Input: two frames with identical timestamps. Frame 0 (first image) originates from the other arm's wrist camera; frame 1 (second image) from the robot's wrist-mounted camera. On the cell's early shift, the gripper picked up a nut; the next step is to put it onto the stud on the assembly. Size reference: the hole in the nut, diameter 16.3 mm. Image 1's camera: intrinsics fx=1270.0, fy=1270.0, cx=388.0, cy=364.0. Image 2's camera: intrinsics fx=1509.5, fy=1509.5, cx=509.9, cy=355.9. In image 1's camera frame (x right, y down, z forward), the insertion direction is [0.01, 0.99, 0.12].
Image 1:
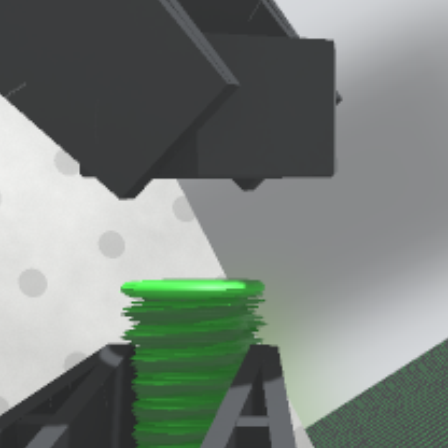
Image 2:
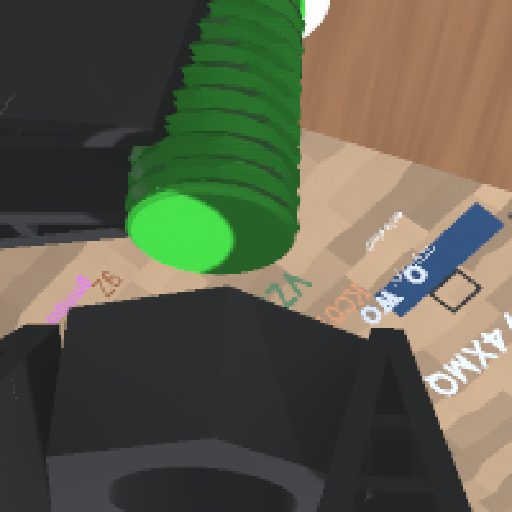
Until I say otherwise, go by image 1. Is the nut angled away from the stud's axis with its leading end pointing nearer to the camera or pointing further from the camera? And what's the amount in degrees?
further, 3 degrees
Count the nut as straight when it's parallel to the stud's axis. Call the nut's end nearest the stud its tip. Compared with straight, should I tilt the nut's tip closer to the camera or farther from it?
Closer to the camera.
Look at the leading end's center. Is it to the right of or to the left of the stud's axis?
right
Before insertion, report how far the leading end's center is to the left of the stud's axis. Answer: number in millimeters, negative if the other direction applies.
-3
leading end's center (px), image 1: (215, 176)
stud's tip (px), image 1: (193, 281)
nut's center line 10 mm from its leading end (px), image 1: (213, 80)
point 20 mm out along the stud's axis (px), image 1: (188, 93)
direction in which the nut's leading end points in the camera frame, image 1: [0.00, 0.99, 0.16]
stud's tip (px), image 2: (211, 236)
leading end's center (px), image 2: (217, 357)
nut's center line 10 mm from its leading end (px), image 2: (207, 461)
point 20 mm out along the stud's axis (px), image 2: (199, 436)
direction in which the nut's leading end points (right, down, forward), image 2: [0.01, -0.91, 0.42]
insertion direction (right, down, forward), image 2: [-0.04, -0.90, 0.44]
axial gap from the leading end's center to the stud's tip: 11 mm
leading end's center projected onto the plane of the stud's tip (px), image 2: (223, 249)
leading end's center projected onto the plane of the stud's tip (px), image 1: (217, 281)
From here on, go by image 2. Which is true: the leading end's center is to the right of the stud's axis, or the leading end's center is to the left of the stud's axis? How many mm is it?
right, 1 mm
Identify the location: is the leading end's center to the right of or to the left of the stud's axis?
right
